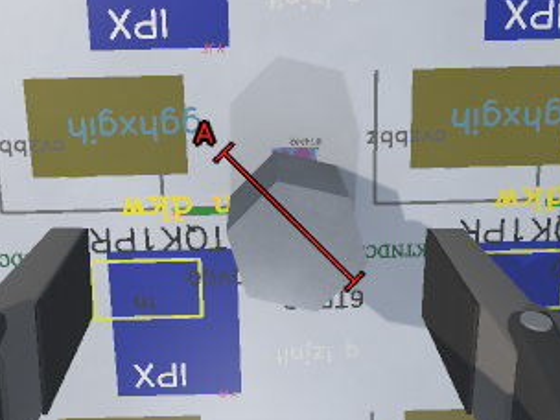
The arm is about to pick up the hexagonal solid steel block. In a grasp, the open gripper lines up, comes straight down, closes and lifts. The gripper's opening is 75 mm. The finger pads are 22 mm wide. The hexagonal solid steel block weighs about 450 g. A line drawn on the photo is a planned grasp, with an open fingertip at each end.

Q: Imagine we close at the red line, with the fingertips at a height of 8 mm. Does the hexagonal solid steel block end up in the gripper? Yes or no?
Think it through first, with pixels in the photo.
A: Open fingertips: [223, 152] and [354, 281]
Way in: clear.
The fingers overlap it by 26 mm from their tips.
Width at the pads: 45 mm
Once gripped, the pads press on it head-on.
Weight: about 450 g
Center of mass: [294, 227], 1 mm horizontally from the middle of where it's gripped
The pads can hold that.
Answer: Yes
